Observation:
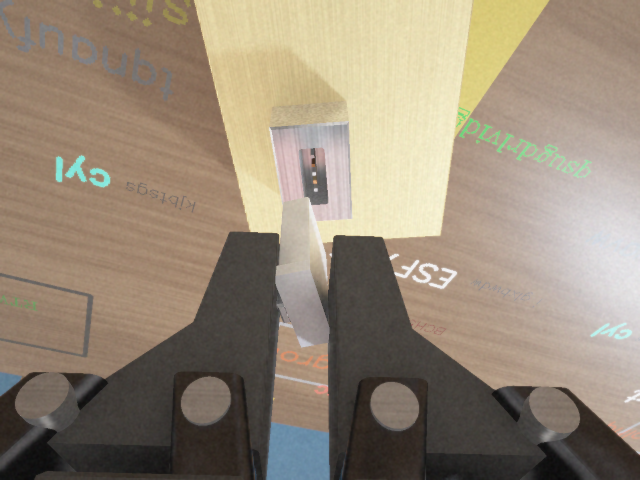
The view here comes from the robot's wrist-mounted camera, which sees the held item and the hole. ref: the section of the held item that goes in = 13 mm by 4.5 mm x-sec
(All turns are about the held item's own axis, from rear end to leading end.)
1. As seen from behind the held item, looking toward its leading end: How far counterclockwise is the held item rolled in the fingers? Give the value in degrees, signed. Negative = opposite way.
16
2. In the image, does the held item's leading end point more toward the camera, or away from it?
Away
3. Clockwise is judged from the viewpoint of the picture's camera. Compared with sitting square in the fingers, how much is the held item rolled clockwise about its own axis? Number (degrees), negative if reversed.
-16
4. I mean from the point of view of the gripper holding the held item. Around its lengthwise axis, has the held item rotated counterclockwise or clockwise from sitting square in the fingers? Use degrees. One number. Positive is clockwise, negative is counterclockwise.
-16
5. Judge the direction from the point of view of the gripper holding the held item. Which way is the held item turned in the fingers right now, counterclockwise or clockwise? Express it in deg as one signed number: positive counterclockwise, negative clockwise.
16
